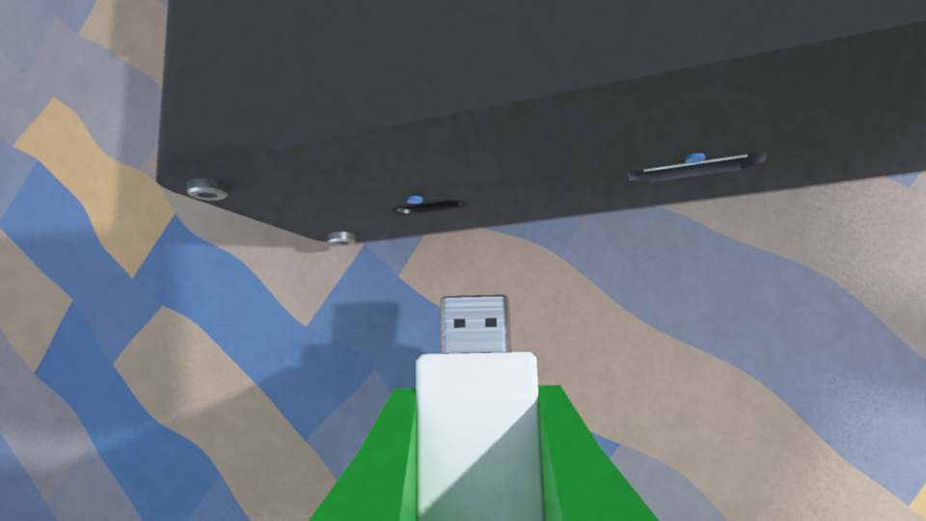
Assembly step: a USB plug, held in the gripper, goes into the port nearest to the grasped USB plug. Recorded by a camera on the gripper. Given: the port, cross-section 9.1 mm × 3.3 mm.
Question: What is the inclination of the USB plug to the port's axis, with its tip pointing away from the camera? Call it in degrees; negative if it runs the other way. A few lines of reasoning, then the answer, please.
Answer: Tip at (474, 297)
20 mm back along its center line: (479, 474)
If it were straight, that would be at (481, 472)
The difference has a component of 2.6 px nearer to the camera
At about 1.41 px/mm, that's 2.6 / 1.41 = 1.8 mm
Its rear end leans asin(1.8 / 20) = 5° that way, so its tip points further from the camera
=> +5
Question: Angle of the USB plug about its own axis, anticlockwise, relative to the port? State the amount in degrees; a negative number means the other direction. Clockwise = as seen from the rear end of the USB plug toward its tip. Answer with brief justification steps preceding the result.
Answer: Across its tip, its midline runs from (440, 298) to (508, 296)
Matched to the port, that would run from (443, 300) to (507, 293)
So it's rolled about 19° clockwise
=> -19
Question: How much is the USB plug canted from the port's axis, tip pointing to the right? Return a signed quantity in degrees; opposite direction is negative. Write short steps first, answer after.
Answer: Tip at (474, 297)
20 mm back along its center line: (479, 474)
If it were straight, that would be at (481, 472)
The difference has a component of 2.8 px to the left
At about 8.95 px/mm, that's 2.8 / 8.95 = 0.3 mm
Its rear end leans asin(0.3 / 20) = 1° that way, so its tip points to the right
=> +1
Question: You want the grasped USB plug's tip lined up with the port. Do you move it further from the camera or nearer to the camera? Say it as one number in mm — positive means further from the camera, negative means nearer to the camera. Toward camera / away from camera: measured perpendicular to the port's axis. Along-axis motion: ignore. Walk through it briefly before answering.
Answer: Tip at (474, 297), port at (429, 207)
Gap along the axis ≈ 13.1 mm
Pushed straight in, it lands at (470, 192)
Its miss has a component of 12.9 px nearer to the camera
Scale that way ≈ 2.24 px/mm
Offset = 12.9 / 2.24 = 5.8 mm
=> +5.8
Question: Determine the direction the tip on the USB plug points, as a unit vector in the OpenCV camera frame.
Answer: [-0.02, -0.96, 0.29]
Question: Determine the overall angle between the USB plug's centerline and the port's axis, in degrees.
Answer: 5 degrees
